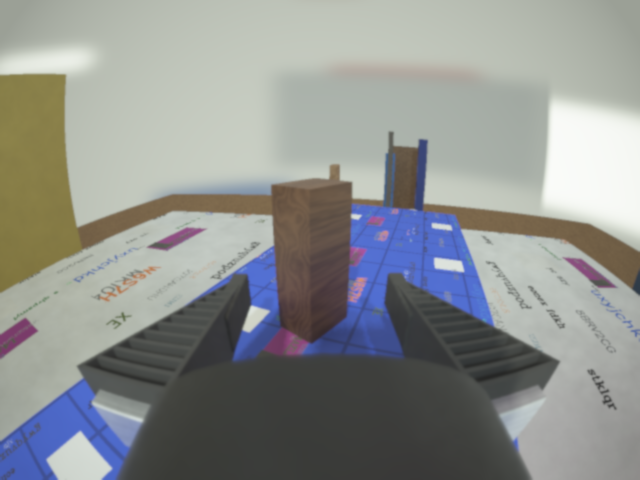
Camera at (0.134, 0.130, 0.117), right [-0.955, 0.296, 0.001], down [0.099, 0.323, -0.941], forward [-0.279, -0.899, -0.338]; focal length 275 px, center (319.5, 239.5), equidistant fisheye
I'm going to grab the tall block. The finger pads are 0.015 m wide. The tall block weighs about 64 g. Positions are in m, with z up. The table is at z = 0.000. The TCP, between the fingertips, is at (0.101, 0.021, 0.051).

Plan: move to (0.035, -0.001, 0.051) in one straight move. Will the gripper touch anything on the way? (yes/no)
yes

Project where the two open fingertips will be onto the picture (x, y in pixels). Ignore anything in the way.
(356, 257) and (453, 255)

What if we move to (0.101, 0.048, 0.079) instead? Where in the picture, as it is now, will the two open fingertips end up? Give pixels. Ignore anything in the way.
(247, 259) and (427, 257)
